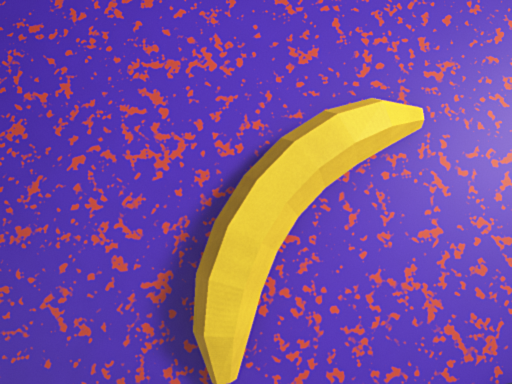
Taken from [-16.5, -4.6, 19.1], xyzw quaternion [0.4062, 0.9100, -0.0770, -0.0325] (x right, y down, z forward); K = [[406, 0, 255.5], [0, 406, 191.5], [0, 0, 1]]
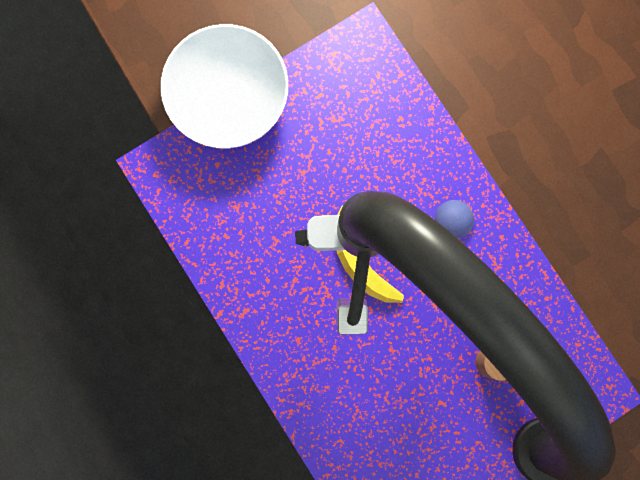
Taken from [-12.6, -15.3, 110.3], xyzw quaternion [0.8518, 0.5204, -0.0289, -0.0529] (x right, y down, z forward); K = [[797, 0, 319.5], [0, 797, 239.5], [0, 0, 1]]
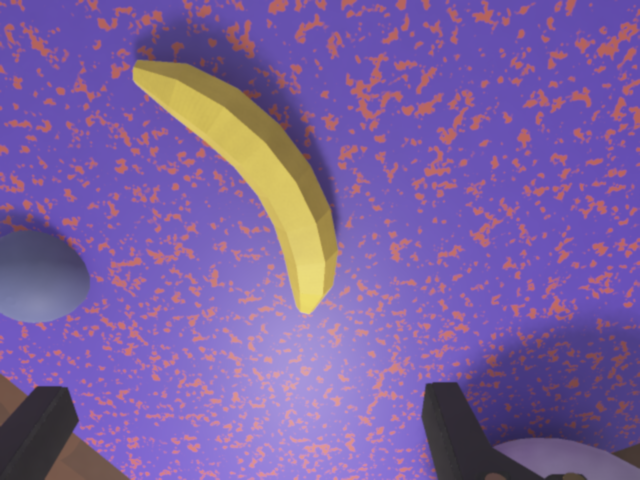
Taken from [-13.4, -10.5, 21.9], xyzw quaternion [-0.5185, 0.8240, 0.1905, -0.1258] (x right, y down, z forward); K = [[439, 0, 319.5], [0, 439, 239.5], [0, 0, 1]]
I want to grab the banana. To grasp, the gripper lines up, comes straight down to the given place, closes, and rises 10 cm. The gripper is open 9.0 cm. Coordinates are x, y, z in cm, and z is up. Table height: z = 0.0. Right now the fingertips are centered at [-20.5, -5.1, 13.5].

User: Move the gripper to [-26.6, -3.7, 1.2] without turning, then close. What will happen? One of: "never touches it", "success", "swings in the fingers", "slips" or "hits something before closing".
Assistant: slips

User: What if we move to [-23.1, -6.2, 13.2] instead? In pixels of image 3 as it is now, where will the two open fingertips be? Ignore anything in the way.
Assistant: [171, 442] and [487, 438]

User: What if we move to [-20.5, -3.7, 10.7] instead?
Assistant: [82, 348] and [360, 345]
